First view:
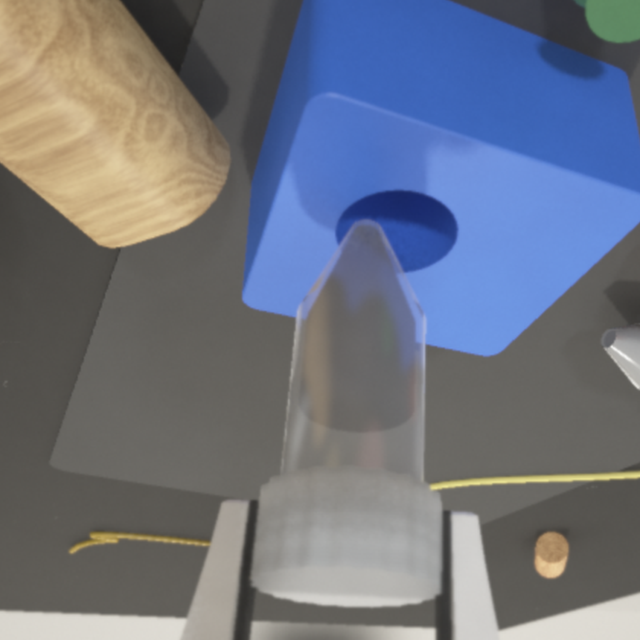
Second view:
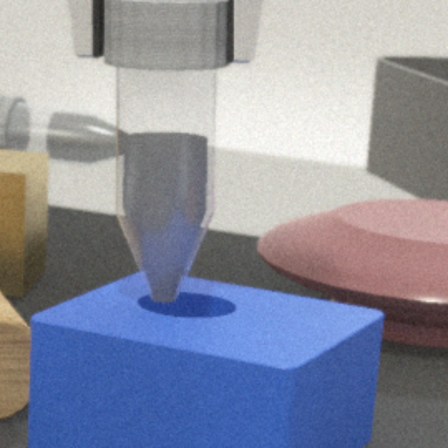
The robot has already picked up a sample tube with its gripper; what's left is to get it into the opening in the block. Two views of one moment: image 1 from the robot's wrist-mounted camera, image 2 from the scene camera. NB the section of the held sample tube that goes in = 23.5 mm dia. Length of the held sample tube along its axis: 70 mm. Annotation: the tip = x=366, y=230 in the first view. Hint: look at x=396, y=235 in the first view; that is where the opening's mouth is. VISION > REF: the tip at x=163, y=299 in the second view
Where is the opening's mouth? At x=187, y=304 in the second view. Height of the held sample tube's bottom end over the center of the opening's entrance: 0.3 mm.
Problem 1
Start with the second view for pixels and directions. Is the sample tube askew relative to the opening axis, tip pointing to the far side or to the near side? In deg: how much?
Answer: 1.3 deg to the near side

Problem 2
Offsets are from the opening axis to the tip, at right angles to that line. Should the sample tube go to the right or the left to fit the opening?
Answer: It should go to the right.

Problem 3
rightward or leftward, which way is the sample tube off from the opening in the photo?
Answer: leftward

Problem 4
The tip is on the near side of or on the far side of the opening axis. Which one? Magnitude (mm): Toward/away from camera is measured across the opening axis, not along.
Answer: 2 mm to the far side

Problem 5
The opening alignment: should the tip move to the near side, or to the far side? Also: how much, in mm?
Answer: 2 mm to the near side

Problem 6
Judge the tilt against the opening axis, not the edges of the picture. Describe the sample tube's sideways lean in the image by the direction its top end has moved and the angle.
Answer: Left, 2.4°
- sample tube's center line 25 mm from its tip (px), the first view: x=360, y=339
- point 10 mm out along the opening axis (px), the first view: x=397, y=277
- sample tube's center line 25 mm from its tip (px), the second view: x=164, y=196
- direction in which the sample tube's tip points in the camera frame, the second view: [-0.02, 0.93, 0.36]
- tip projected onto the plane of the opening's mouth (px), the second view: x=163, y=300
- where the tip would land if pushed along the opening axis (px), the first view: x=366, y=229
